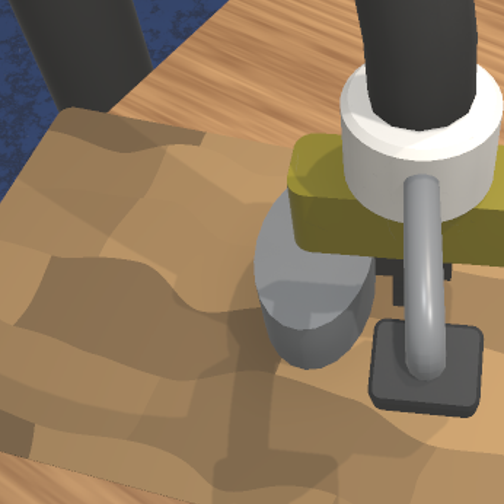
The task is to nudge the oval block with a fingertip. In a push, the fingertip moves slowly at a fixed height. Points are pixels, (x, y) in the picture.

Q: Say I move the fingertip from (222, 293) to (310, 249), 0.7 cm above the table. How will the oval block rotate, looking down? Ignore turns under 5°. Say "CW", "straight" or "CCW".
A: CW
